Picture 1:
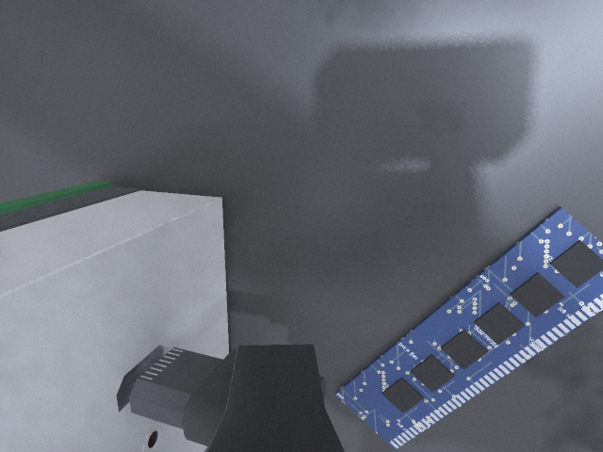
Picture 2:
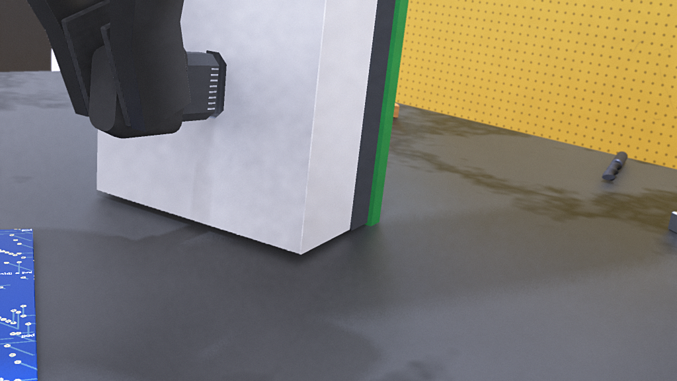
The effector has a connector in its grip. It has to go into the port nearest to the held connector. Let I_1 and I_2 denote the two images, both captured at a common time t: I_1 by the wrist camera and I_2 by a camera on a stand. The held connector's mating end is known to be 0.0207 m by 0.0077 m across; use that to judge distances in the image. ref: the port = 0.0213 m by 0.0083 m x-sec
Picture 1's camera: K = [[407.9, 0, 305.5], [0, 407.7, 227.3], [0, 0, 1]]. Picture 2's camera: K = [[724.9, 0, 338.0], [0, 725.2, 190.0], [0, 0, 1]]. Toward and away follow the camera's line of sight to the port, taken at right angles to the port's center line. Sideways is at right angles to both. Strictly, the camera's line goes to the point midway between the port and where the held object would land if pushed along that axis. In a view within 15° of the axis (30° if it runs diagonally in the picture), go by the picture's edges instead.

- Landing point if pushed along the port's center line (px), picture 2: [215, 86]
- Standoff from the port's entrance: 3.7 mm
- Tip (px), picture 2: [207, 86]
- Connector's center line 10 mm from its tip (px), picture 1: [189, 382]

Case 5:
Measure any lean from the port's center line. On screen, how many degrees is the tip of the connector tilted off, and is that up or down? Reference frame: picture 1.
2°, up

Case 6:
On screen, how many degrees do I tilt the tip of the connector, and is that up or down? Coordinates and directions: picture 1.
2°, down
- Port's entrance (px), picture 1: [145, 372]
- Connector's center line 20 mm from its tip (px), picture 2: [164, 88]
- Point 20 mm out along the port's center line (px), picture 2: [172, 90]

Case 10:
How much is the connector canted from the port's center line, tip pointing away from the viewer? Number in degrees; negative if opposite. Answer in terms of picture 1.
2

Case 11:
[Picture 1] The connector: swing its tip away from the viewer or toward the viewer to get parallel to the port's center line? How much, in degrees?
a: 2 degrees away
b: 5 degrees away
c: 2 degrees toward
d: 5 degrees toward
c
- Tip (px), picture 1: [157, 374]
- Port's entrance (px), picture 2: [214, 85]

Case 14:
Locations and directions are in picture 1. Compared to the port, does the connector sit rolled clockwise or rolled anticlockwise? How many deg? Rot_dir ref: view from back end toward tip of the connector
0 degrees
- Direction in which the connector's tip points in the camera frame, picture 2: [0.48, -0.14, 0.87]
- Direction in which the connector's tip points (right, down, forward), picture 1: [-0.94, -0.12, 0.32]
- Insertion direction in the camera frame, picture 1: [-0.96, -0.10, 0.27]
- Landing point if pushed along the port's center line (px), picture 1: [145, 371]

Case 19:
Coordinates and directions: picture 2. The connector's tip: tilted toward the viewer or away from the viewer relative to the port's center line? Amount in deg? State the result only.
1 degree away
